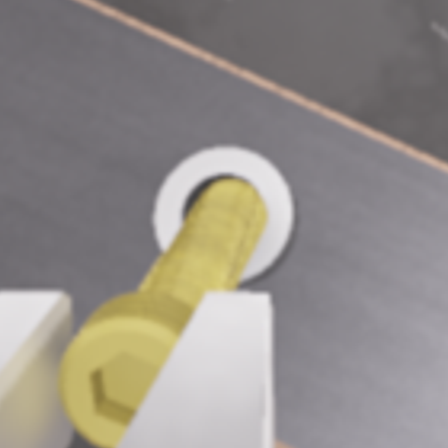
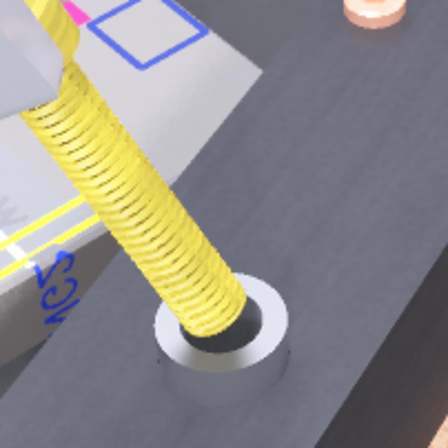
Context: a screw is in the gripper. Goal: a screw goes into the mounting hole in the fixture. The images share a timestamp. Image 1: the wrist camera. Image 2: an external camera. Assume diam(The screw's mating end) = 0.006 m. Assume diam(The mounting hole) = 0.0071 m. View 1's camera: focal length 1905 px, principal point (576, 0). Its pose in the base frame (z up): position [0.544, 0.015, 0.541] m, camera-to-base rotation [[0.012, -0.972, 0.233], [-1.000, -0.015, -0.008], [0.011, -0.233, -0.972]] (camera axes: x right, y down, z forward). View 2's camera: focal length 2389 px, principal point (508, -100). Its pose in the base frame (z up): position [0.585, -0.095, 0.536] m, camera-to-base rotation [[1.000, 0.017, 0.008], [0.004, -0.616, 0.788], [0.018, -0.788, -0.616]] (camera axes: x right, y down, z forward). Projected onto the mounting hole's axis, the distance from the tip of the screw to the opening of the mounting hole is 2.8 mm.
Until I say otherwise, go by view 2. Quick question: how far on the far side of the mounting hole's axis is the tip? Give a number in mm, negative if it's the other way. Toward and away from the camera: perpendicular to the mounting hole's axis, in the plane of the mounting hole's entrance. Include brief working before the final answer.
View 2: tip at (216, 310), mounting hole at (221, 321)
View 1: tip at (233, 212), mounting hole at (223, 215)
Let g be the gap along the axis, d the offset away from view 2's camera, and s the offset to the right in view 2
s ≈ -0.3 mm
In view 2 it looks 0.9 mm out along the axis: 0.67 g + 0.74 d = 0.9
In view 1 it looks -0.6 mm across the axis (down is positive): 0.69 d - 0.72 s = -0.6
Solving: g = 2.6 mm, d = -1.2 mm
Final answer: -1.2
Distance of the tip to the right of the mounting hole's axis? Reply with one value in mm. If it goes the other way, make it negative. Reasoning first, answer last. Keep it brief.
Tip at (216, 310), mounting hole at (221, 321)
Gap along the axis ≈ 2.8 mm
Pushed straight in, it lands at (218, 332)
Its miss has a component of 3.9 px to the left
Scale that way ≈ 11.99 px/mm
Offset = 3.9 / 11.99 = 0.3 mm
Final answer: -0.3
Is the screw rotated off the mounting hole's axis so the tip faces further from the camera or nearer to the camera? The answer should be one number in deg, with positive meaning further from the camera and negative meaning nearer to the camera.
-5
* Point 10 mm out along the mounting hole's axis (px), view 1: (201, 199)
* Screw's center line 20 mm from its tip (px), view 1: (180, 302)
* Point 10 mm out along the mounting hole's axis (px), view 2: (214, 238)
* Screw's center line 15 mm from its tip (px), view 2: (125, 191)
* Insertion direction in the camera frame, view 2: [-0.02, 0.79, 0.62]
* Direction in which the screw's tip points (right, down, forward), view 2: [0.41, 0.73, 0.55]
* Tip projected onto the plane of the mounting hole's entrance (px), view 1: (238, 217)
